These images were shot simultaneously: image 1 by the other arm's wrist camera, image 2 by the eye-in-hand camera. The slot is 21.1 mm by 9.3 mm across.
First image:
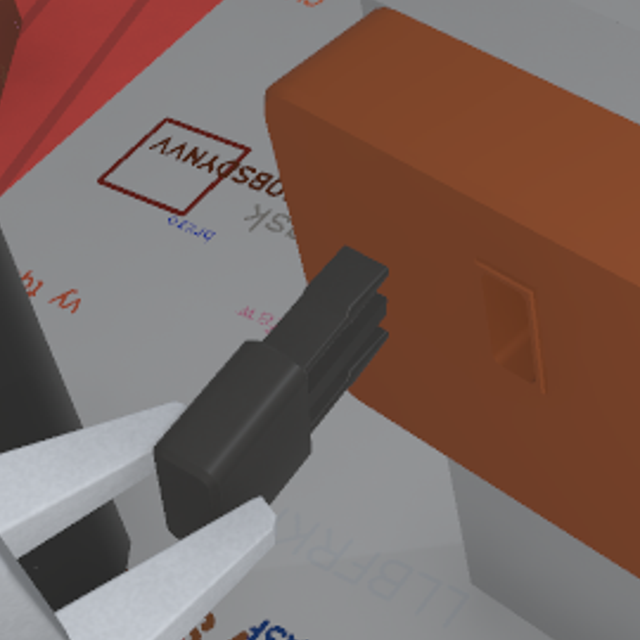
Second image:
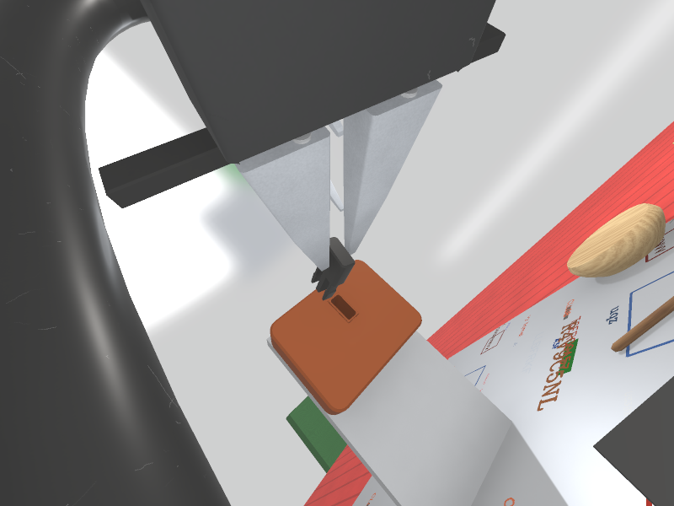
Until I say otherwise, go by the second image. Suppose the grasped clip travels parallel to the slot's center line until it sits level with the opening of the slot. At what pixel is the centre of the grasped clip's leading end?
(318, 299)

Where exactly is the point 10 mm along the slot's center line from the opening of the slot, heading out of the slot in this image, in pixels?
(345, 301)

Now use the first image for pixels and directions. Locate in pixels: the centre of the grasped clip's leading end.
(366, 292)

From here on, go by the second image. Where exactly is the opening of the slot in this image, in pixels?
(343, 306)

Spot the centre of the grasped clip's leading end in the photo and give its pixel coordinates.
(321, 289)

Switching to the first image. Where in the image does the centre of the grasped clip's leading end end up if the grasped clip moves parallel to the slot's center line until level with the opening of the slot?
(447, 224)

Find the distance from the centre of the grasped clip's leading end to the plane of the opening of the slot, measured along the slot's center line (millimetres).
18

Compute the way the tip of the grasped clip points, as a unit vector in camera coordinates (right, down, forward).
[0.51, -0.68, 0.52]

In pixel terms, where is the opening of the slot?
(508, 329)

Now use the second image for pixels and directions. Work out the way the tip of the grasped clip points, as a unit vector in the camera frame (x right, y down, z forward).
[-0.30, 0.62, 0.73]

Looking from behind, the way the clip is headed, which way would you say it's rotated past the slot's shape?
Clockwise.

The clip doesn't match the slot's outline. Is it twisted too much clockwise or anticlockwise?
clockwise

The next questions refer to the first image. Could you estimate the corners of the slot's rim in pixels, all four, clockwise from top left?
(480, 270), (525, 295), (536, 386), (493, 361)

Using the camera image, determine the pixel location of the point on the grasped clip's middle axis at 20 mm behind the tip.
(289, 385)

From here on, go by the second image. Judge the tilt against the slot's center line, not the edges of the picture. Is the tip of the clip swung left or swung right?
It's swung left.

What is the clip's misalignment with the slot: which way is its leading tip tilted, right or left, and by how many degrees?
Left, 7 degrees

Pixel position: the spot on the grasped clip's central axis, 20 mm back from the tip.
(328, 273)

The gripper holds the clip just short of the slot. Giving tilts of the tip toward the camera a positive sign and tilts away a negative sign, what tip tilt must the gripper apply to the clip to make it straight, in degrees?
-8°

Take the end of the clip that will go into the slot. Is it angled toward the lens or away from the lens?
Toward the lens

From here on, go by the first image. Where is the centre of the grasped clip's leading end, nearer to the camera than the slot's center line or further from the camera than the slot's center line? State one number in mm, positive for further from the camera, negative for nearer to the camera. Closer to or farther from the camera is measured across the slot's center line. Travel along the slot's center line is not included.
-7

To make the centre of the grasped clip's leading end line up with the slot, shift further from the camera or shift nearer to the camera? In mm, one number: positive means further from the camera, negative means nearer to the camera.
7
